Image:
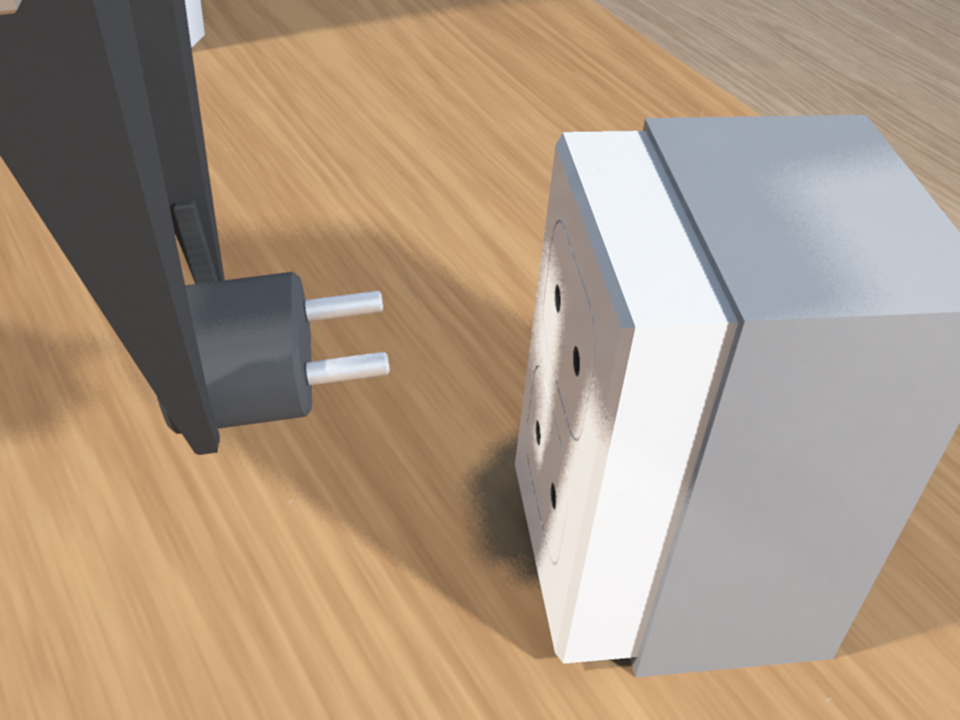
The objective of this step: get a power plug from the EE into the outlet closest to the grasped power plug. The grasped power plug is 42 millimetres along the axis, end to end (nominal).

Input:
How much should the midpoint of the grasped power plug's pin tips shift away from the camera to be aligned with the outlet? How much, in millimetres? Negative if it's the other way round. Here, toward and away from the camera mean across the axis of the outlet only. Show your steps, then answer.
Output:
Tip at [385, 330], outlet at [566, 328]
Gap along the axis ≈ 35.9 mm
Pushed straight in, it lands at [563, 323]
Its miss has a component of 2.5 px away from the camera
Scale that way ≈ 1.12 px/mm
Offset = 2.5 / 1.12 = 2.2 mm
Answer: -2.2
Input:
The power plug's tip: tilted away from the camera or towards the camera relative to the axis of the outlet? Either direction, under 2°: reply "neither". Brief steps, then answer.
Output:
Tip at [385, 330]
30 mm back along its center line: [231, 351]
If it were straight, that would be at [228, 337]
The difference has a component of 1.2 px away from the camera
At about 0.48 px/mm, that's 1.2 / 0.48 = 2.5 mm
Its rear end leans asin(2.5 / 30) = 5° that way, so its tip points towards the camera
Answer: Towards
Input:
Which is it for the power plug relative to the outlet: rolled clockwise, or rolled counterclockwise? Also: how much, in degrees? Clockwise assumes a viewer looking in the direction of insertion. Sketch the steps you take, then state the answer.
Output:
Across its tip, its midline runs from [383, 322] to [386, 338]
Matched to the outlet, that would run from [383, 323] to [386, 338]
So it's rolled about 1° counterclockwise
Answer: 1° counterclockwise
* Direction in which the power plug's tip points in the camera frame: [0.99, -0.13, 0.06]
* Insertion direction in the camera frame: [0.99, -0.05, 0.14]
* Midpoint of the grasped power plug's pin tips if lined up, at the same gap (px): [385, 336]
